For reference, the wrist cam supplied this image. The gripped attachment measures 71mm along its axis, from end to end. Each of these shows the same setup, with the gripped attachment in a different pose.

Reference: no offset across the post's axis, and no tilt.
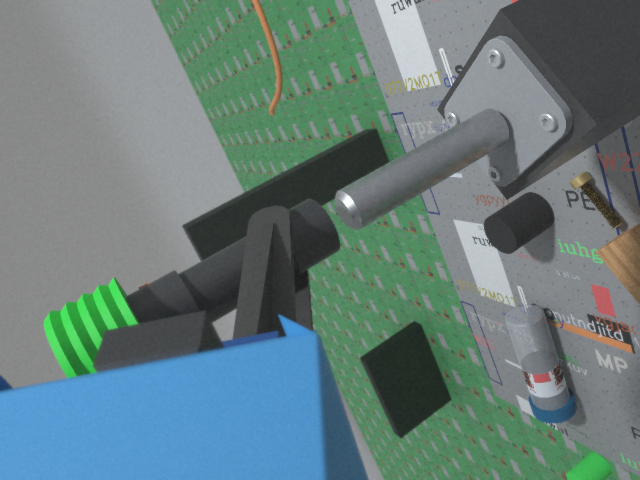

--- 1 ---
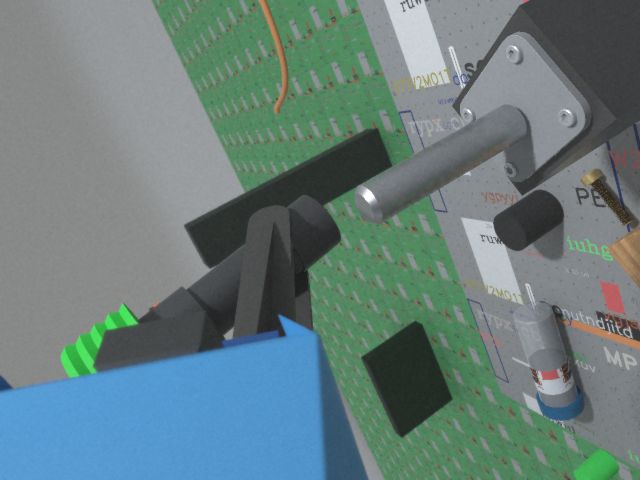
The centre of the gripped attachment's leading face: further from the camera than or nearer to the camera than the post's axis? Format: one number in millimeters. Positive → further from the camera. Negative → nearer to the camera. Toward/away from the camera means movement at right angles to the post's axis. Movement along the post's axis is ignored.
1

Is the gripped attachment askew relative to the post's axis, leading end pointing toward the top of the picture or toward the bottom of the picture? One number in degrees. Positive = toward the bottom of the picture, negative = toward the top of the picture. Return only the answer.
-9

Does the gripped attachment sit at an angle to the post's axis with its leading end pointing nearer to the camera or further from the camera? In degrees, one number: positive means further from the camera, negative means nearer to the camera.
1

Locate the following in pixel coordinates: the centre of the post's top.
(363, 208)

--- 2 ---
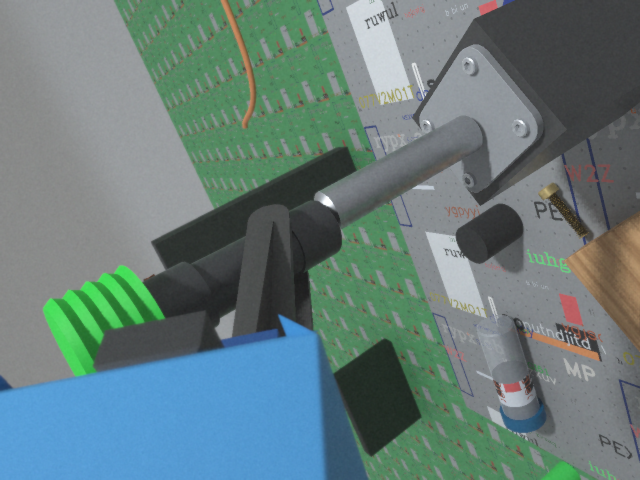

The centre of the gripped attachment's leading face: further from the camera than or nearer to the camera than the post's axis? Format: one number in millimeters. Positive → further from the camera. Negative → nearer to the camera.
1

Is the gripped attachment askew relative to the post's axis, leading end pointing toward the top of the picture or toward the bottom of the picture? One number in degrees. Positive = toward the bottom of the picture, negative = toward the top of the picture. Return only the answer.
1

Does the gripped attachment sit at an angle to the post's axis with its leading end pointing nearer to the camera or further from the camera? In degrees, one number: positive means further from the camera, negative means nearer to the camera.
10

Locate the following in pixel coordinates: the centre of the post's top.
(322, 214)

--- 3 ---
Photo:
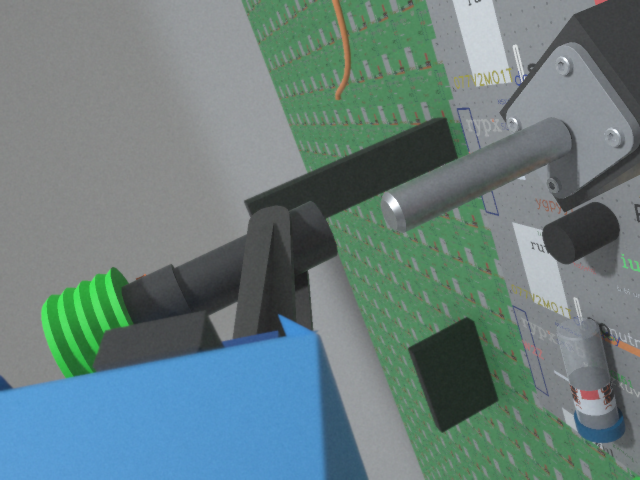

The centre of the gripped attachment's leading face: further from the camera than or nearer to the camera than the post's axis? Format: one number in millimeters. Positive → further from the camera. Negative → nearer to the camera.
1

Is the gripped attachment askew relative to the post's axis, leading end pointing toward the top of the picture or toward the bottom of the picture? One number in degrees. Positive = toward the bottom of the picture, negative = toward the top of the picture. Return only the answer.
-1

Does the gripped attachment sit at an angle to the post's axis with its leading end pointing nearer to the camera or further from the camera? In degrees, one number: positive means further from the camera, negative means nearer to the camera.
-1

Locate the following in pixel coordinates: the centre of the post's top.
(388, 215)
